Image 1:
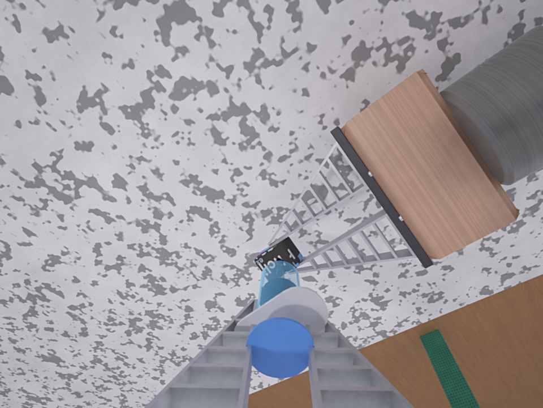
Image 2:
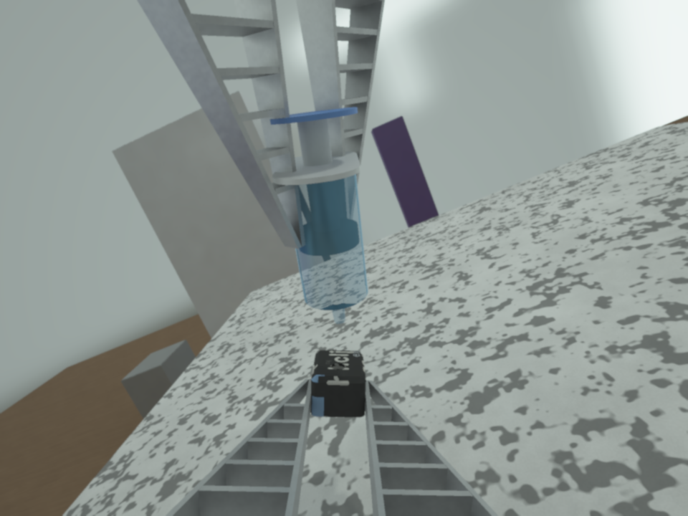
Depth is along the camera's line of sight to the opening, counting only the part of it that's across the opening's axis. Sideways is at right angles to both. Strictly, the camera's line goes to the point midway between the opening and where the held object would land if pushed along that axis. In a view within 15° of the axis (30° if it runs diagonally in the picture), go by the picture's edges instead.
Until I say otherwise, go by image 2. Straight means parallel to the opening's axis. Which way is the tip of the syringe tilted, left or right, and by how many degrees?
Right, 8 degrees

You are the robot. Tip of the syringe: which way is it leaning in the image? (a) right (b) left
a

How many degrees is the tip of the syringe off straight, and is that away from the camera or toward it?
13°, away from the camera

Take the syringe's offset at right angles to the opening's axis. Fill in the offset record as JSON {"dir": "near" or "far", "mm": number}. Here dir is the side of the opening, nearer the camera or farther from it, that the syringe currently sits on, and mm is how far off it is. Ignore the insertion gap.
{"dir": "near", "mm": 7.8}

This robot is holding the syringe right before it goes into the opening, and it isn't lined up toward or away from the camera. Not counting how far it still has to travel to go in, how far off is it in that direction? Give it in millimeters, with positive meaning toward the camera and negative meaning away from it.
+7.8 mm
